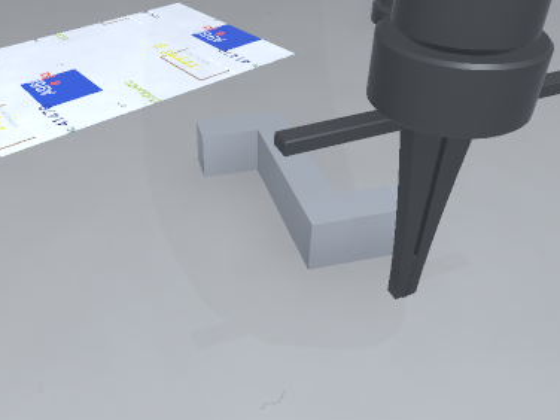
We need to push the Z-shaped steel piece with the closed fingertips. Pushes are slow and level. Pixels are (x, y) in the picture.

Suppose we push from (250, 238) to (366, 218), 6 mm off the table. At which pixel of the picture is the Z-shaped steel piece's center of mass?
(292, 180)

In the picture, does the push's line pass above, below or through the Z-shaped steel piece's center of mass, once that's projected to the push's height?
Below it

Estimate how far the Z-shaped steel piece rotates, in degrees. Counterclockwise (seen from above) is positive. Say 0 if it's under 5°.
36
